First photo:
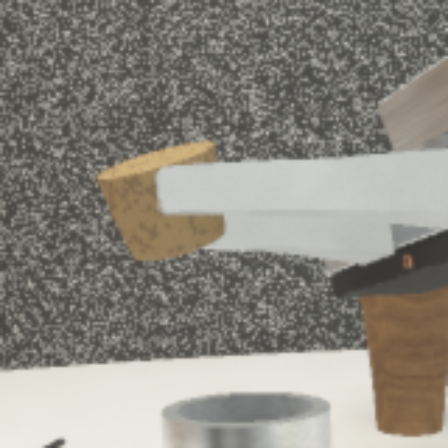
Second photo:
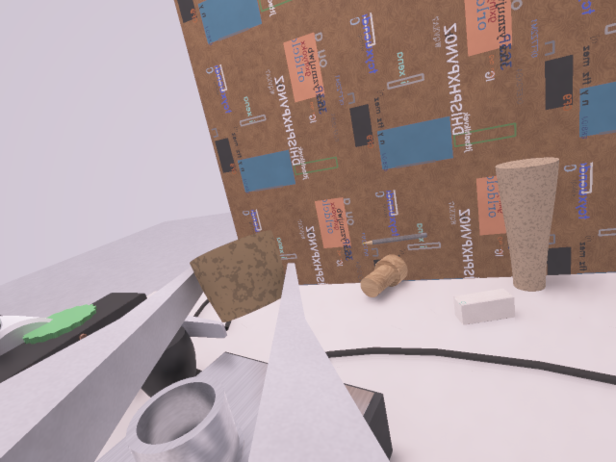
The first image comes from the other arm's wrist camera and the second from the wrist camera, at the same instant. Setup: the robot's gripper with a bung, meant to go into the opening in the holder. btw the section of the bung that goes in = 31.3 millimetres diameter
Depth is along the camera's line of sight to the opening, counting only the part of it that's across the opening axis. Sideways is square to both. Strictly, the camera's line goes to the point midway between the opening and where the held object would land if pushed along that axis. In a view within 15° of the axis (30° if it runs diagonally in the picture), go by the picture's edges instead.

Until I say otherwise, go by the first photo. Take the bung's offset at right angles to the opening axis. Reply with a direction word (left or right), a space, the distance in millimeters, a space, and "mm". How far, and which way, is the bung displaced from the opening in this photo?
left 14.8 mm
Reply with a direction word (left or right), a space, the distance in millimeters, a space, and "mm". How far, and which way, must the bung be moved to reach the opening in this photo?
right 14.8 mm
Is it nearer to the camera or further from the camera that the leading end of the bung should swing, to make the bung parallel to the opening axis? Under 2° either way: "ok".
nearer
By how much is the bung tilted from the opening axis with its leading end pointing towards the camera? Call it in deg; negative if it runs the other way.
-18
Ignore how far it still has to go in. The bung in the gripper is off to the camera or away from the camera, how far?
Away from the camera, 41.4 mm.
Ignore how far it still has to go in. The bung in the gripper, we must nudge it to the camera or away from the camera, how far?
To the camera, 41.4 mm.
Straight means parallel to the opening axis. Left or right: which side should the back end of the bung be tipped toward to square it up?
Right
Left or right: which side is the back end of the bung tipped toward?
Left
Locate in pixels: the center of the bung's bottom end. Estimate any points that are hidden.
[179, 242]
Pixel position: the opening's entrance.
[245, 407]
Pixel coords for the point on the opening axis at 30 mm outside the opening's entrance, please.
[239, 277]
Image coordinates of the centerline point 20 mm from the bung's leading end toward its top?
[159, 175]
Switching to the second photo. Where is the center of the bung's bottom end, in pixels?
[256, 306]
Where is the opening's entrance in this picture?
[177, 409]
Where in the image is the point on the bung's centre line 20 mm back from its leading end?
[236, 258]
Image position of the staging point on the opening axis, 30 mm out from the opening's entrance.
[154, 348]
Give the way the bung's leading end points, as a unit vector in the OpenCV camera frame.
[0.39, 0.92, -0.06]
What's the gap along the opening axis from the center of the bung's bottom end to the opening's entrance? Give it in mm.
40.0 mm
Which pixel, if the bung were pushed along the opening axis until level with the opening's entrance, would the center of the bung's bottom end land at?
[279, 392]
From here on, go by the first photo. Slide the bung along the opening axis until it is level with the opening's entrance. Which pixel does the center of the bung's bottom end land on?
[186, 381]
